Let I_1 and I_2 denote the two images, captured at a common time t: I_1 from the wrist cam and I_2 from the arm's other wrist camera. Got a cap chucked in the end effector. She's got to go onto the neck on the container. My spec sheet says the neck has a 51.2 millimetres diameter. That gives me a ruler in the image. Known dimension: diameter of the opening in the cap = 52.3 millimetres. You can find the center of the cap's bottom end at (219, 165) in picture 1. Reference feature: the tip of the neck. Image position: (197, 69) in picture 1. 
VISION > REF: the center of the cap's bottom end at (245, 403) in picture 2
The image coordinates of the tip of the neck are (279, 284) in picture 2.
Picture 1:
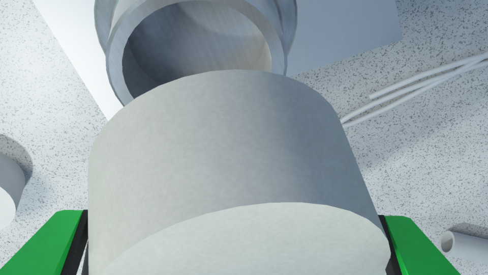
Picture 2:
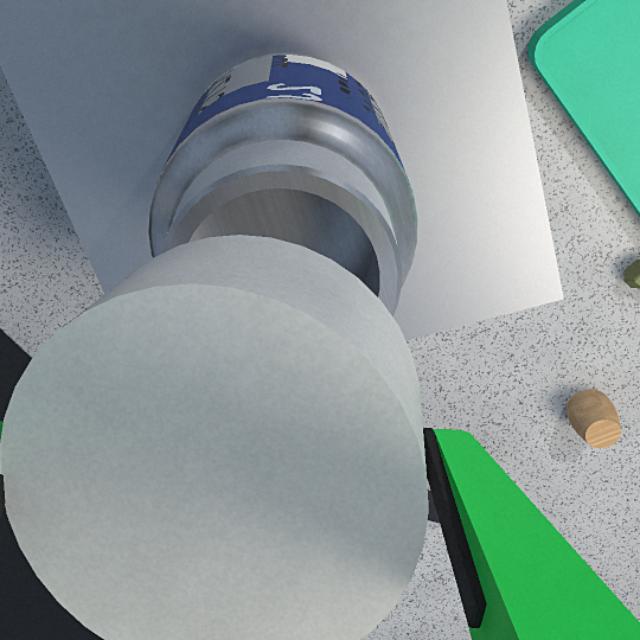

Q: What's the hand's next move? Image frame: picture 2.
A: Tilt the cap's back end 7.2 degrees to the right and 9.6 degrees further from the camera, pivoting on its leading end. Shift the cap 4.5 mm to the right and 2.2 mm nearer to the camera. Then slide it straight on.
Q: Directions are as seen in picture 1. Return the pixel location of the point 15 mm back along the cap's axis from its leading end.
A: (230, 221)
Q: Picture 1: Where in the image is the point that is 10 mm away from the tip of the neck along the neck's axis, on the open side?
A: (197, 89)
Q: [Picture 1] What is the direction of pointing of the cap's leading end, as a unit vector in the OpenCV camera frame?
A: [-0.18, -0.74, 0.65]
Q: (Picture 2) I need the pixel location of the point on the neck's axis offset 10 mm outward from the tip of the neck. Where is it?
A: (278, 305)
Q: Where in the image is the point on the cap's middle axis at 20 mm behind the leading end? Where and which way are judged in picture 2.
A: (221, 457)
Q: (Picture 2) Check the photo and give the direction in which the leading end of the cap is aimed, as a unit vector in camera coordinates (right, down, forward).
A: [0.18, -0.29, 0.94]
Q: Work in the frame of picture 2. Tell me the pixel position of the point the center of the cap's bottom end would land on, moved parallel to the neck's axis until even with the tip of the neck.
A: (257, 292)
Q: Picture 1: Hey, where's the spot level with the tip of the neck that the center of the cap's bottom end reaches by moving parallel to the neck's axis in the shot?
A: (213, 63)
